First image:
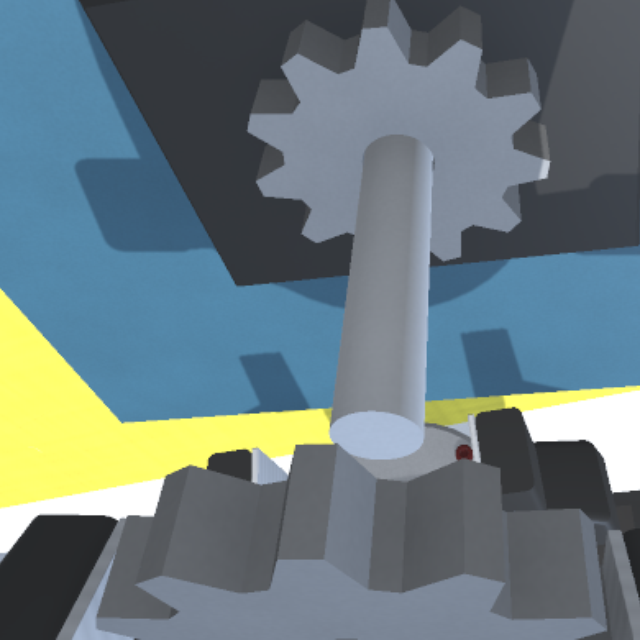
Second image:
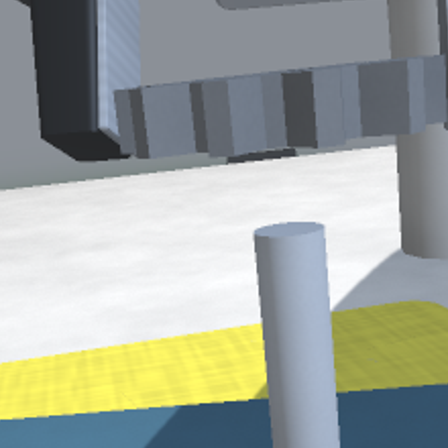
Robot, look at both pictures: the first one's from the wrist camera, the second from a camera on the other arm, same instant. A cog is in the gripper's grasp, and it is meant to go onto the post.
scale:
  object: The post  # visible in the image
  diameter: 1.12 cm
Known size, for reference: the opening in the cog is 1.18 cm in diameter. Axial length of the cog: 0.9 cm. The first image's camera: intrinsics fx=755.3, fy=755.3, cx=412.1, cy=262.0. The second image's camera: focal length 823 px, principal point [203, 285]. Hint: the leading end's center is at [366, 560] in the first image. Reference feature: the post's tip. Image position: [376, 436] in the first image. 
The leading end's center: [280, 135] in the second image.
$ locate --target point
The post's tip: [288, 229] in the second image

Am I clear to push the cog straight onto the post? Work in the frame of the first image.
Yes. It's lined up and straight, so guide it straight on.
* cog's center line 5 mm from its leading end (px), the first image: [362, 610]
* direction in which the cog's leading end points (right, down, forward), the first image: [0.04, -0.74, 0.68]
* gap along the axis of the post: 1.47 cm
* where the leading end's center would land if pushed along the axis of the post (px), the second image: [288, 229]
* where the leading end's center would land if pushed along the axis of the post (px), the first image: [376, 436]
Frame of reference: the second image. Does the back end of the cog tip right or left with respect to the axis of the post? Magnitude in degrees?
0°
